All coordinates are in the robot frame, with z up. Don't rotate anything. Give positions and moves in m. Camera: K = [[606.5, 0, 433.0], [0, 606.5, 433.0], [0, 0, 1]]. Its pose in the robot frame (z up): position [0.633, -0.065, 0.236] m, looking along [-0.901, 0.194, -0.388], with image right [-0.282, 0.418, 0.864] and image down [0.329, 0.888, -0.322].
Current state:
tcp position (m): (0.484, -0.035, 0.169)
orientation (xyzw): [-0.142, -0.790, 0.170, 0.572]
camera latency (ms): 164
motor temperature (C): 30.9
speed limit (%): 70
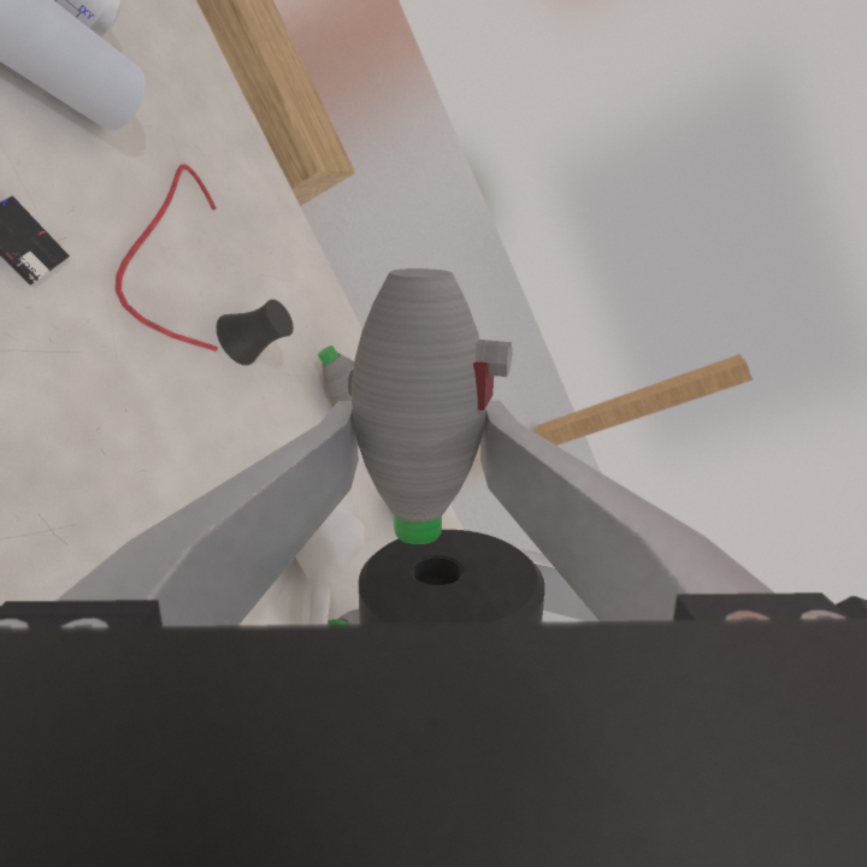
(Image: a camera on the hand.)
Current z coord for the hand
0.169 m

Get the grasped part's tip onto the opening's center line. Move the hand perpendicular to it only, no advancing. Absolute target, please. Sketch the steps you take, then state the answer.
Now at (0.484, -0.035, 0.169)
Move by (-0.001, 0.002, 0.005)
x: 0.484 - 0.001 = 0.483
y: -0.035 + 0.002 = -0.033
z: 0.169 + 0.005 = 0.174
So: (0.483, -0.033, 0.174)

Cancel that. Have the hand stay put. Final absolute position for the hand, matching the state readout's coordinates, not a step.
(0.484, -0.035, 0.169)
